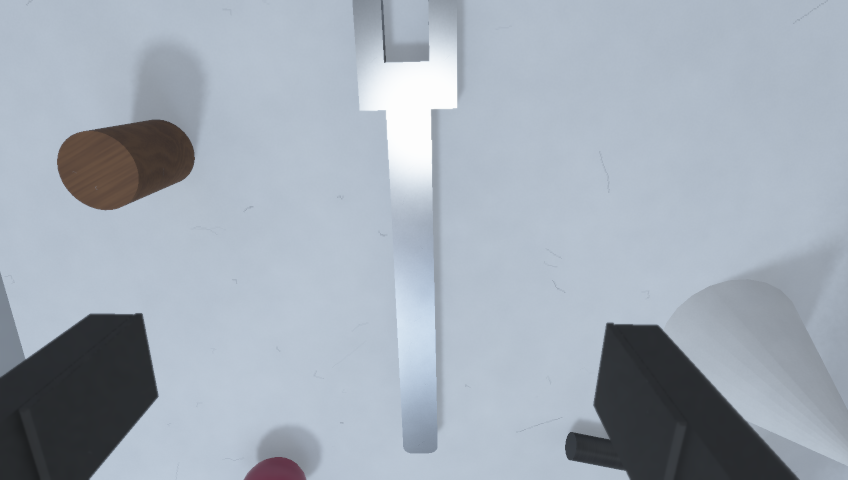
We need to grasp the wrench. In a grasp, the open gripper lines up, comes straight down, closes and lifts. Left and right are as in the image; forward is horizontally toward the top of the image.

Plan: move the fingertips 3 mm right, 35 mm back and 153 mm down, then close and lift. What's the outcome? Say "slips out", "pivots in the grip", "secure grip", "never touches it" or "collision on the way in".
secure grip
